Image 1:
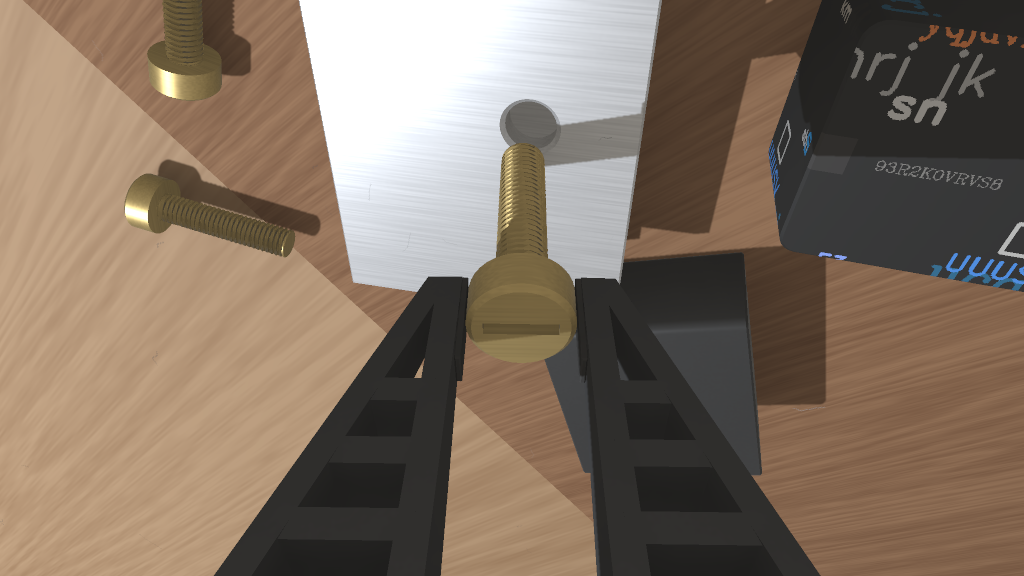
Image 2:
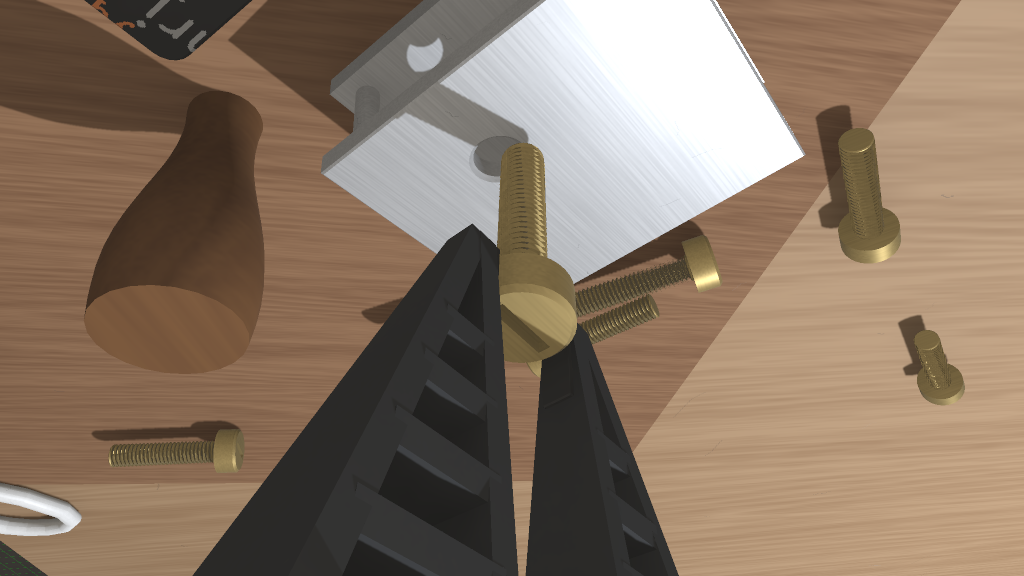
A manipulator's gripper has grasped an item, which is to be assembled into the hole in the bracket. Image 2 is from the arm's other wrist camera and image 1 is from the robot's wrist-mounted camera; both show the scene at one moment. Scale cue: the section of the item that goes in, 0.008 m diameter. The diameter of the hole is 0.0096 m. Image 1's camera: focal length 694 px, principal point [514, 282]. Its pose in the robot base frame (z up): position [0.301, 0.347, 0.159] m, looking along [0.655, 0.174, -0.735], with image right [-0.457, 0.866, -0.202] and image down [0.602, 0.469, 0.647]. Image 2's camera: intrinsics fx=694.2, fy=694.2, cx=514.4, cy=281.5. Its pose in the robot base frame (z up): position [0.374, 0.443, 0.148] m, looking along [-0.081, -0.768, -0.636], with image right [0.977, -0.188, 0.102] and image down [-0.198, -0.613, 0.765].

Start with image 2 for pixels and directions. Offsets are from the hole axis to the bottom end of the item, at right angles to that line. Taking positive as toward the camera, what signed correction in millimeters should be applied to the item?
-2.0 mm

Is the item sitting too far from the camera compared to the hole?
No

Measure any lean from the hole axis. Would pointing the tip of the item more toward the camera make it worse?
No

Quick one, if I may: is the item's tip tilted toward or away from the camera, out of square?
Away
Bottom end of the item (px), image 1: [522, 160]
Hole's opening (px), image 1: [530, 128]
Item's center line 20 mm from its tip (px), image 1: [522, 227]
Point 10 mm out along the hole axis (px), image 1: [519, 156]
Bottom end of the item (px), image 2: [522, 160]
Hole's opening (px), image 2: [499, 160]
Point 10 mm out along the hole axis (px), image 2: [504, 196]
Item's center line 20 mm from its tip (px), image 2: [522, 227]
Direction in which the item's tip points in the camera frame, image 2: [0.01, -0.66, 0.75]
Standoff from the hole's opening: 3.6 mm
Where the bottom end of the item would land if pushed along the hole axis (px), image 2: [520, 148]
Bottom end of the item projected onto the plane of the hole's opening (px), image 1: [526, 150]

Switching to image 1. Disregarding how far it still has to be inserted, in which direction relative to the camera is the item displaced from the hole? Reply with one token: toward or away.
away

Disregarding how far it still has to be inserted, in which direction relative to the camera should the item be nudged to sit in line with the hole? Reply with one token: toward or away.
toward
